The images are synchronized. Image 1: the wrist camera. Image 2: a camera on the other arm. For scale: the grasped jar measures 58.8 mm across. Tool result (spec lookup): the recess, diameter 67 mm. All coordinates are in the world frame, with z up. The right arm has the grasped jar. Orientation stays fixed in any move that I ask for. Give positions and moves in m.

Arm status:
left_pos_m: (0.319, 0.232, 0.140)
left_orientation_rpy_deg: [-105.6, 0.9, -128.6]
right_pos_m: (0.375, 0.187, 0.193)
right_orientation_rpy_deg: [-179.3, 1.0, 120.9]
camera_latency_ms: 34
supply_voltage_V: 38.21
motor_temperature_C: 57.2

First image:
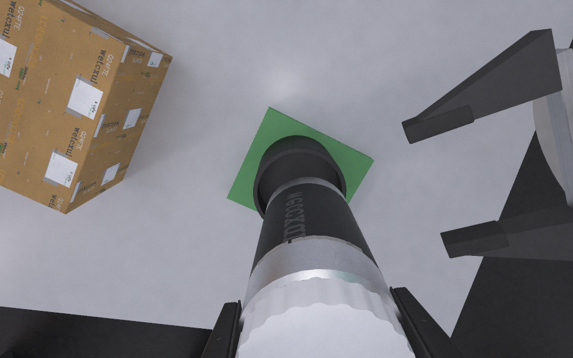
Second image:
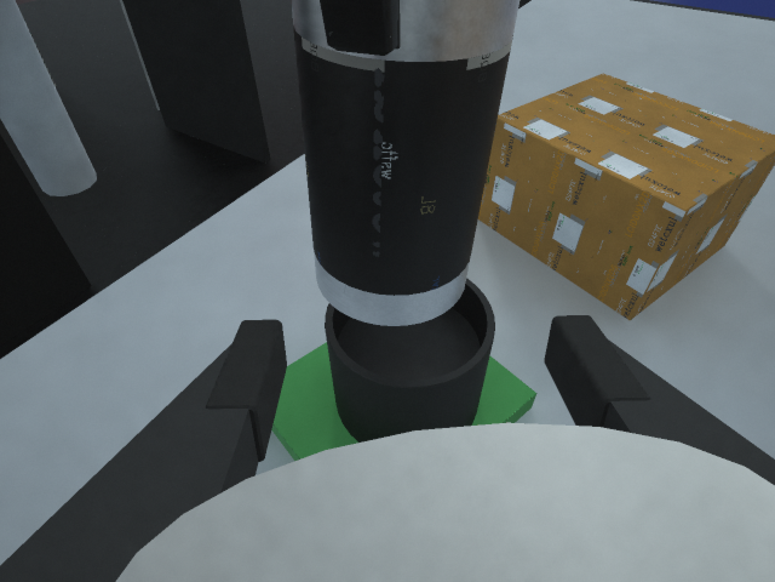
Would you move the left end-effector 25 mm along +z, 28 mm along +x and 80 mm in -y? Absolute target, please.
(0.347, 0.152, 0.165)
